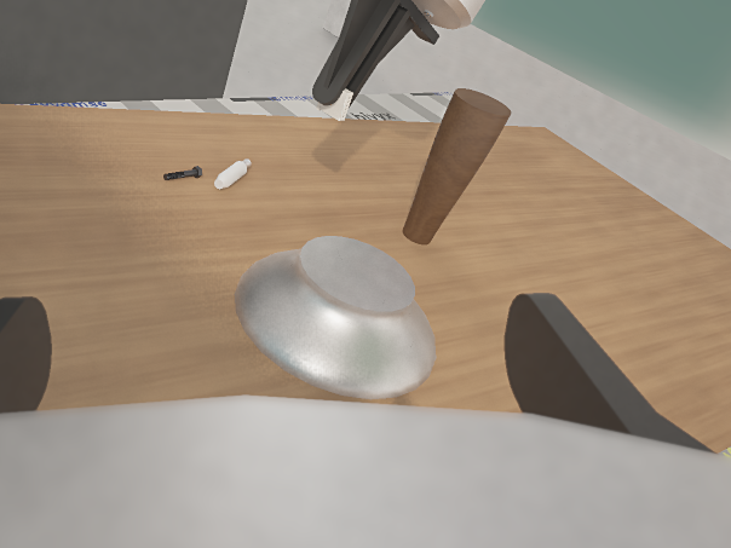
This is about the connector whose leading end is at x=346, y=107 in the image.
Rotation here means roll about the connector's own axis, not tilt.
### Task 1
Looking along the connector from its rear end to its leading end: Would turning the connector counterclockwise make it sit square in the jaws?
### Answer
Yes

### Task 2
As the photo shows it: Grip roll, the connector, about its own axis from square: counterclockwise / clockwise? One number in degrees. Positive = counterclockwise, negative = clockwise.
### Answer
+24

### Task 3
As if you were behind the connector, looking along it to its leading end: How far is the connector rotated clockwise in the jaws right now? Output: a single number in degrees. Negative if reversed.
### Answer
+24
